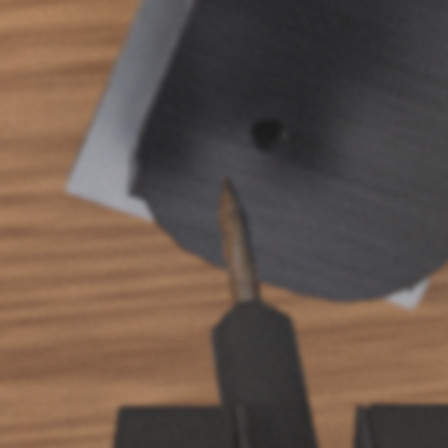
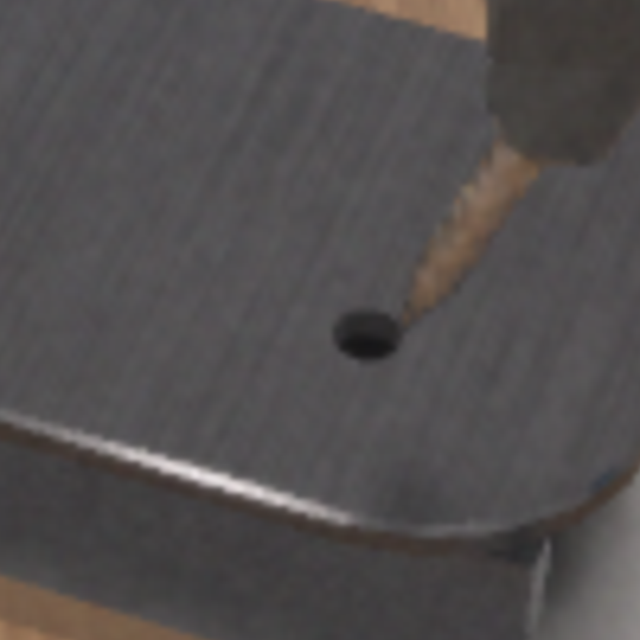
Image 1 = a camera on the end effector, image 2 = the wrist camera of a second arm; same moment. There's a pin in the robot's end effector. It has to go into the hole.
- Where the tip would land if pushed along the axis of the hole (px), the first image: [222, 145]
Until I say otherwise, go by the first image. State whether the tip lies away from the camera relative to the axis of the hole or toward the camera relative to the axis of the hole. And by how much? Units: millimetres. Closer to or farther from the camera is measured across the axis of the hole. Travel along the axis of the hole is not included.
Away, 0.4 mm
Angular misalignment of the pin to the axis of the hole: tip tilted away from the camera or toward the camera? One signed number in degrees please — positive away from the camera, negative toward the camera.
-24
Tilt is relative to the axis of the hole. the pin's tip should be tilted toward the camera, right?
no
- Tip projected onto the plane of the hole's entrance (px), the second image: [393, 400]
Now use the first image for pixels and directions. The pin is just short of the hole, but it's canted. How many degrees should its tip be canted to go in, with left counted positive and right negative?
-2°
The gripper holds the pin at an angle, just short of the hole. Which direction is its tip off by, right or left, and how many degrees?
Left, 2 degrees
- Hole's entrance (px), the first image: [268, 135]
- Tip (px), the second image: [400, 329]
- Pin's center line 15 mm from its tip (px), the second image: [546, 112]
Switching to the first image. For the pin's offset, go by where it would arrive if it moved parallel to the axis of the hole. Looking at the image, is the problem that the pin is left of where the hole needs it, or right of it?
It's left of it.
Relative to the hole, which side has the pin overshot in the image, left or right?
Left
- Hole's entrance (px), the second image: [367, 334]
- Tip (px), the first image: [225, 176]
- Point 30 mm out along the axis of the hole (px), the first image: [308, 345]
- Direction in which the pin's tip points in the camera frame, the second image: [-0.41, 0.62, 0.67]
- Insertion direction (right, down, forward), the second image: [-0.01, 0.60, 0.80]
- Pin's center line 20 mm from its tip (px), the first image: [262, 388]
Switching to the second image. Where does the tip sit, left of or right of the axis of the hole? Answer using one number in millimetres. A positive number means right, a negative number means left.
1.7
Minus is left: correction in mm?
-1.7 mm
